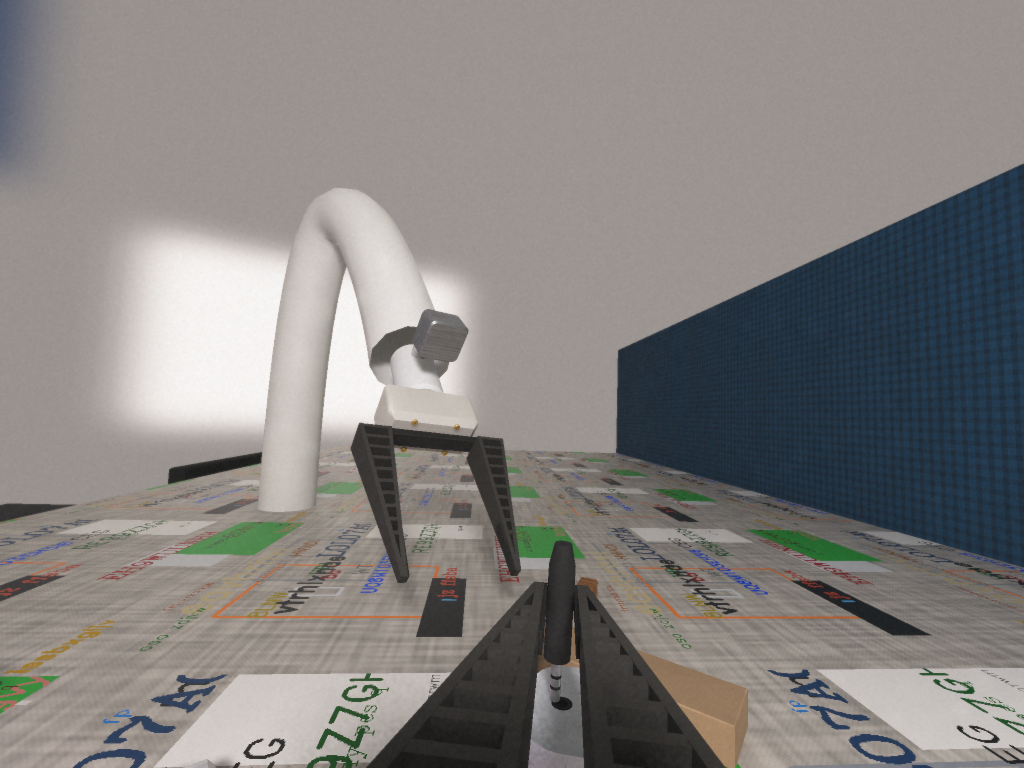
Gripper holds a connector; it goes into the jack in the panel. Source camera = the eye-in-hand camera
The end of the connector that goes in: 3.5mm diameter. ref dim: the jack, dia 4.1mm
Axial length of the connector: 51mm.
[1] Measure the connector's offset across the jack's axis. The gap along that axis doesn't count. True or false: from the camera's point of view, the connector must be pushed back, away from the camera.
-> True
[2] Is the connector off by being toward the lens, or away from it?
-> Toward the lens, 0.9 mm.
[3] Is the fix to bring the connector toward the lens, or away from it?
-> Away from the lens, 0.9 mm.
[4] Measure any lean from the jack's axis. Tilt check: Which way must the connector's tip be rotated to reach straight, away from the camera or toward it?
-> The tip must be rotated 2.2° toward the camera.
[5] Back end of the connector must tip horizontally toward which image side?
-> Left
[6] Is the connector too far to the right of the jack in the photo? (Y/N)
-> N
